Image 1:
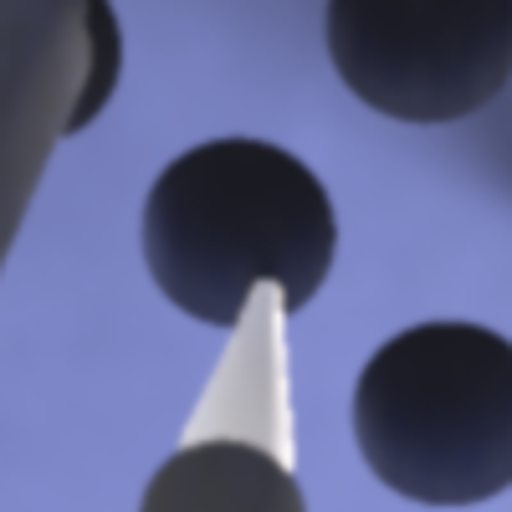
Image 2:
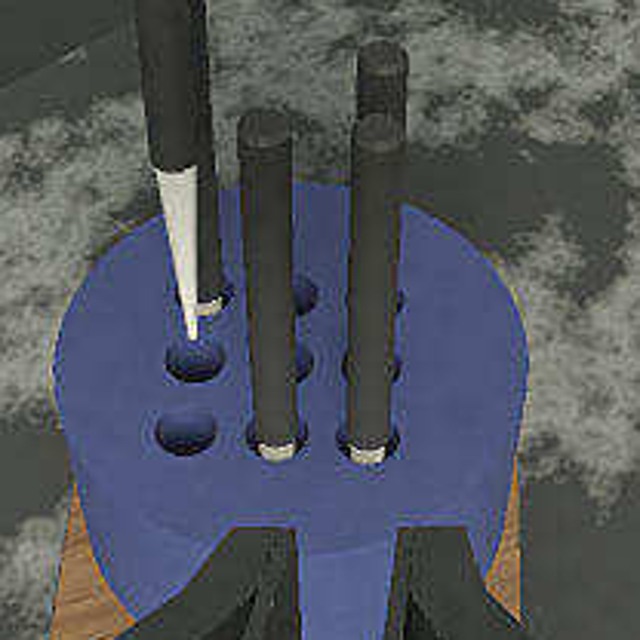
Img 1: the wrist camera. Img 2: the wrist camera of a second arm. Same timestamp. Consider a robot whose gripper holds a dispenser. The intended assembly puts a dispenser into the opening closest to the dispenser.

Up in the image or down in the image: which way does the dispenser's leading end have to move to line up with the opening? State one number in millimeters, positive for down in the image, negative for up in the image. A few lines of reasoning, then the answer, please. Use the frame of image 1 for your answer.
Tip at (266, 292), opening at (238, 233)
Gap along the axis ≈ 9.8 mm
Pushed straight in, it lands at (274, 253)
Its miss has a component of 20.0 px down in the image
Scale that way ≈ 16.6 px/mm
Offset = 20.0 / 16.6 = 1.2 mm
So: -1.2
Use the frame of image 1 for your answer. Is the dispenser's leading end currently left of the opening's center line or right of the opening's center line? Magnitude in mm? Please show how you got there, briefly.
Tip at (266, 292), opening at (238, 233)
Gap along the axis ≈ 9.8 mm
Pushed straight in, it lands at (274, 253)
Its miss has a component of 35.2 px right
Scale that way ≈ 17.0 px/mm
Offset = 35.2 / 17.0 = 2.1 mm
So: right, 2.1 mm
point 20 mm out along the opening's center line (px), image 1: (220, 314)
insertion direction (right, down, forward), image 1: [-0.01, -0.28, 0.96]
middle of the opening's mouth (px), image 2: (195, 358)
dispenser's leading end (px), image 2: (192, 335)
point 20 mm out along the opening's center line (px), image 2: (187, 289)
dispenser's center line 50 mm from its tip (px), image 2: (172, 137)
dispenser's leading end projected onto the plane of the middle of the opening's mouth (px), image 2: (196, 368)
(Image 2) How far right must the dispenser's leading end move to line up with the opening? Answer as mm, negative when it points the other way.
0.0
